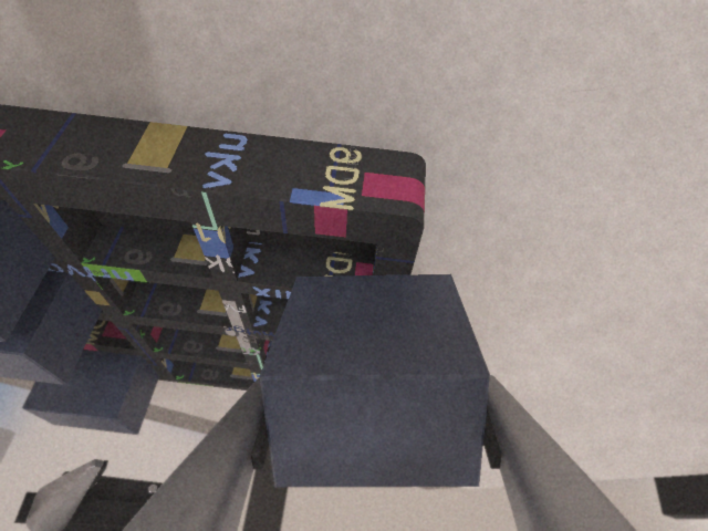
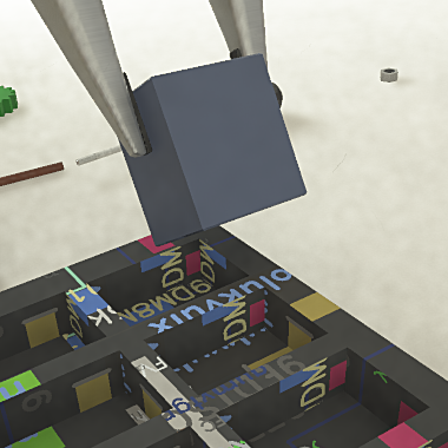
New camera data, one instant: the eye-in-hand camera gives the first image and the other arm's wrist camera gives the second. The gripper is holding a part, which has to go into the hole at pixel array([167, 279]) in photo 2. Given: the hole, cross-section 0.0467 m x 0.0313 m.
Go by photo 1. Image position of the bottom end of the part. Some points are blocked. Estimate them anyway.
(374, 318)
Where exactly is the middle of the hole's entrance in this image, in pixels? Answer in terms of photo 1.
(301, 264)
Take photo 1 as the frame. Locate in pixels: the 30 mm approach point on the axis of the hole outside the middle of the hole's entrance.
(282, 351)
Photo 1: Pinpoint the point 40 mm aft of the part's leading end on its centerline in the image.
(375, 407)
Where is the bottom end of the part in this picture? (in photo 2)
(231, 221)
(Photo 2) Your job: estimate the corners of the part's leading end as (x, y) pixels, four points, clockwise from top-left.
(158, 246), (253, 213), (305, 195), (203, 230)
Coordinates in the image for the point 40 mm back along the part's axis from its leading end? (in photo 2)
(192, 107)
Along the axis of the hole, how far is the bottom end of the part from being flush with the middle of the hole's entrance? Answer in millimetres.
15 mm
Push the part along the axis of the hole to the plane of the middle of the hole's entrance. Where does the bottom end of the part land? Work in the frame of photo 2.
(232, 258)
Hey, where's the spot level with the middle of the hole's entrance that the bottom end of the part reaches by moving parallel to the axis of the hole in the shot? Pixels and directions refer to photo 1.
(378, 278)
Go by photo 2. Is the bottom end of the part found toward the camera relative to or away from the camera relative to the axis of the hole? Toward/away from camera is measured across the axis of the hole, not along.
Away
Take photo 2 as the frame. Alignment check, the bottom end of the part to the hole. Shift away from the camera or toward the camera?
Toward
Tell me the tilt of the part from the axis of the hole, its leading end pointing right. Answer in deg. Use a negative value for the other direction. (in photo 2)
+15.3
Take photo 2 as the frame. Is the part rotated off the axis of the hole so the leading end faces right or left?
Right
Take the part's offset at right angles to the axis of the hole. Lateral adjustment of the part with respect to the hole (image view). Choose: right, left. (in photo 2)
Left
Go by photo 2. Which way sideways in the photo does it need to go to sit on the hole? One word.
left
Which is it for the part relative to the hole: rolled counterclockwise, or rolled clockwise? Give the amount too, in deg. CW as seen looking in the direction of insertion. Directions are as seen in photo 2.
Counterclockwise, 7.3°
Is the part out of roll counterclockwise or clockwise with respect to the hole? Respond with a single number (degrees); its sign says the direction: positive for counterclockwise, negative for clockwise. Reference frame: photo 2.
+7.3
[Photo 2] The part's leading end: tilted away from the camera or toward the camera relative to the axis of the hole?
Toward
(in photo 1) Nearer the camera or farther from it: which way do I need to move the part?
Nearer the camera.
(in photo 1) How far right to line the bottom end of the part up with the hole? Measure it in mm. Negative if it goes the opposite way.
-25
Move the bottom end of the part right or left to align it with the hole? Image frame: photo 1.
Left
